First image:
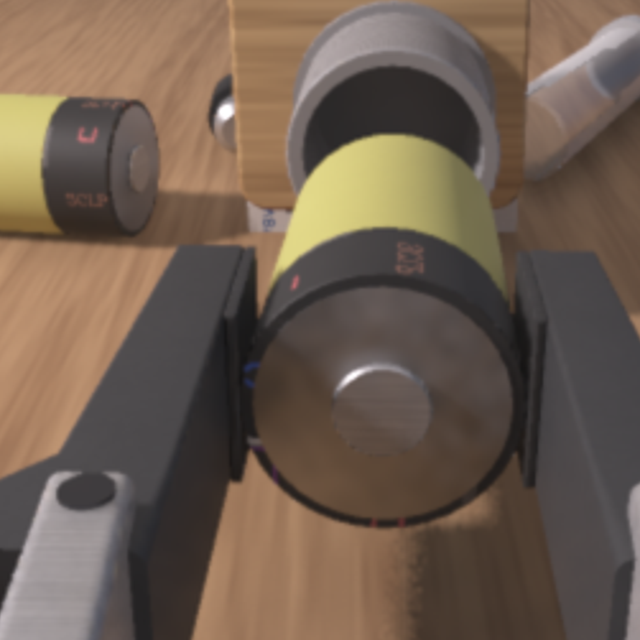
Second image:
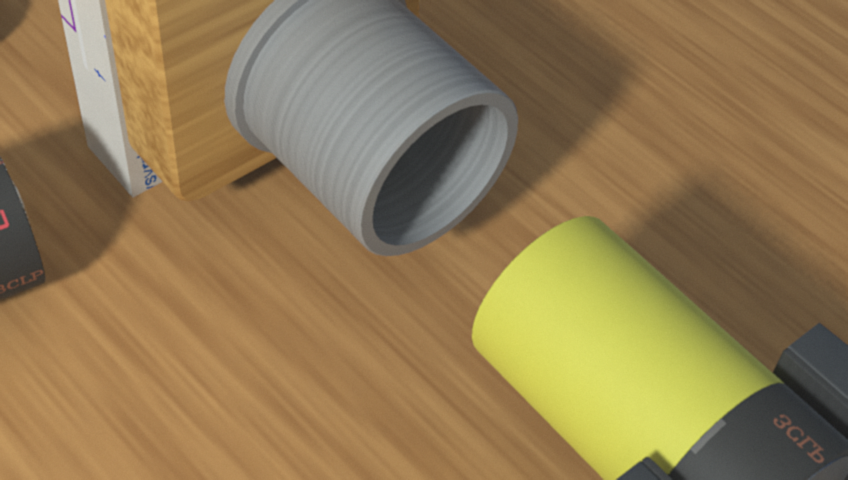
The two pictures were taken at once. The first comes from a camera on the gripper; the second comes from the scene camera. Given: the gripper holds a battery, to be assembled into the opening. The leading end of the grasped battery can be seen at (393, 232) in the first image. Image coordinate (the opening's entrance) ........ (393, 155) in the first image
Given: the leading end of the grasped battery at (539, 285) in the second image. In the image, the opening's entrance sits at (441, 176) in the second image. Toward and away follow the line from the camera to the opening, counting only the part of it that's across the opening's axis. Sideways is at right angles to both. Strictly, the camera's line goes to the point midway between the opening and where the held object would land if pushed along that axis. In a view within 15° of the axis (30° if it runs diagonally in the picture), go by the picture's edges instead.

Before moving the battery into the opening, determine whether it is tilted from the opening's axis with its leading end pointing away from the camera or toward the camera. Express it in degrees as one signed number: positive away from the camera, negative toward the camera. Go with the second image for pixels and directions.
1.4
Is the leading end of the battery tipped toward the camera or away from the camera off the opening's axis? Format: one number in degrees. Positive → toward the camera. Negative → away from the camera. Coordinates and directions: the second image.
-1.4
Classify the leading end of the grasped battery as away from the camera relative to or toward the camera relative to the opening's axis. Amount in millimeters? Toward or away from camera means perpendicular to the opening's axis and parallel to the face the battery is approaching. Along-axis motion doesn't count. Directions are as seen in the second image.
Away, 4.2 mm
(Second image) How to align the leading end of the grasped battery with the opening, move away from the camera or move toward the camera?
Toward
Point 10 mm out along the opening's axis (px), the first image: (392, 171)
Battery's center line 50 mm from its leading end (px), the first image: (385, 365)
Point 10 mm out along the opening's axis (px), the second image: (475, 209)
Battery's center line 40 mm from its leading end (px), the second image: (695, 434)
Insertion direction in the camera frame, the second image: [-0.64, -0.62, 0.45]
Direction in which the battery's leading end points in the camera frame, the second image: [-0.63, -0.62, 0.47]
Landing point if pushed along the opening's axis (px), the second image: (441, 192)
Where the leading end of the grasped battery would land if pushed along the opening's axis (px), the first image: (394, 179)
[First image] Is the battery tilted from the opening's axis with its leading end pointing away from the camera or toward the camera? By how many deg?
Away, 1.1°
